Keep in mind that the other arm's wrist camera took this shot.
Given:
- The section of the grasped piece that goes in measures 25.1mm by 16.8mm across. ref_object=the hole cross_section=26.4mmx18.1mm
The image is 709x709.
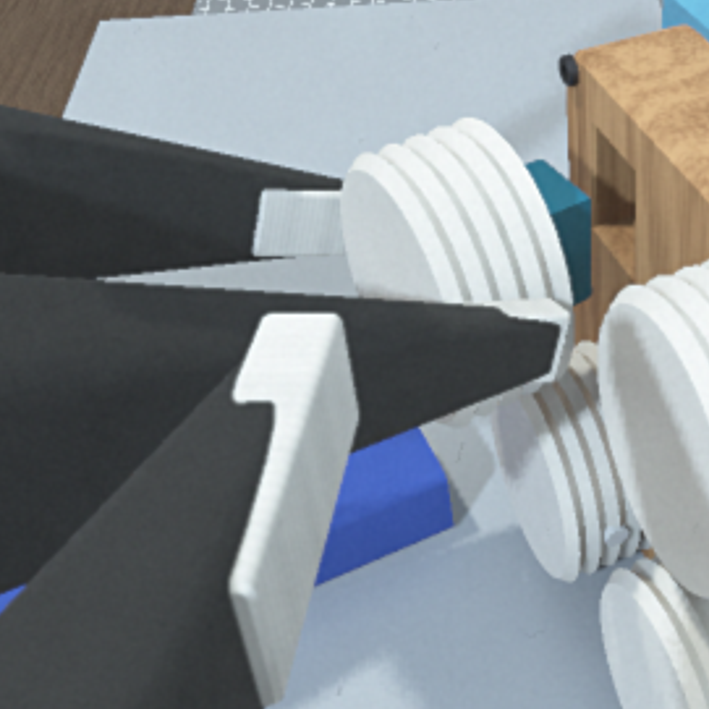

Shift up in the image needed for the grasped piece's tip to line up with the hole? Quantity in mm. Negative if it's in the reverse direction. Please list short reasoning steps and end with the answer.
Leading end at (568, 227), hole at (612, 201)
Gap along the axis ≈ 10.3 mm
Pushed straight in, it lands at (614, 213)
Its miss has a component of 12.0 px down in the image
Scale that way ≈ 4.91 px/mm
Offset = 12.0 / 4.91 = 2.4 mm
=> 2.4

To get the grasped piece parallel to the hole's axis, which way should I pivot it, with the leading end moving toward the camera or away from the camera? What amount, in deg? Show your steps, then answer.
If it were straight, the grasped piece would be seen about 72° from end-on
It's seen about 64° from end-on
Its rear end leans 72 - 64 = 8° toward the camera, so its leading end points away from the camera
=> Toward, 8°

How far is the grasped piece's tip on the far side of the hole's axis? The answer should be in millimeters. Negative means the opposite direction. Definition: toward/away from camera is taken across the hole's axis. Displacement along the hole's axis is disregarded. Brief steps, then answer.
Leading end at (568, 227), hole at (612, 201)
Gap along the axis ≈ 10.3 mm
Pushed straight in, it lands at (614, 213)
Its miss has a component of 1.5 px away from the camera
Scale that way ≈ 1.74 px/mm
Offset = 1.5 / 1.74 = 0.9 mm
=> 0.9

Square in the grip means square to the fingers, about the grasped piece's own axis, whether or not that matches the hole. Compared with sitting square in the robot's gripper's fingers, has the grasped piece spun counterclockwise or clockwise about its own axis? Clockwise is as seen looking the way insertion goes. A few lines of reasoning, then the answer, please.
Across its leading end, its midline runs from (567, 179) to (569, 273)
Square in the fingers, that would run from (562, 175) to (574, 277)
So it's rolled about 8° clockwise
=> Clockwise

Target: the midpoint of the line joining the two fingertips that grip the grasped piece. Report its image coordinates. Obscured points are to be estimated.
(472, 274)

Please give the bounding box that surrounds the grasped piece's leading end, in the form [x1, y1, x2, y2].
[545, 160, 591, 293]

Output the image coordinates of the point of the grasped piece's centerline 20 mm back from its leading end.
(482, 264)

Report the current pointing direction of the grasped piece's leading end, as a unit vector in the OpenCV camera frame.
[0.80, -0.36, 0.48]

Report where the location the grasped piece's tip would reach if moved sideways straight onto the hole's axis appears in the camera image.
(566, 215)

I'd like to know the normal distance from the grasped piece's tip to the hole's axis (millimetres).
2.6 mm
